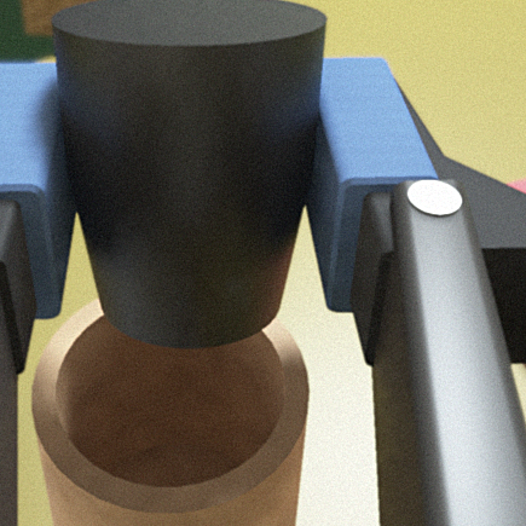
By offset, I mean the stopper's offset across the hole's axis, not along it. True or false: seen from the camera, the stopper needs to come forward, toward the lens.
True
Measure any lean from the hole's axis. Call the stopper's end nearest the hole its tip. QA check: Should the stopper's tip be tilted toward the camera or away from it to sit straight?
The tip should be tilted 16° away from the camera.
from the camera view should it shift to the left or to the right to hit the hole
to the left
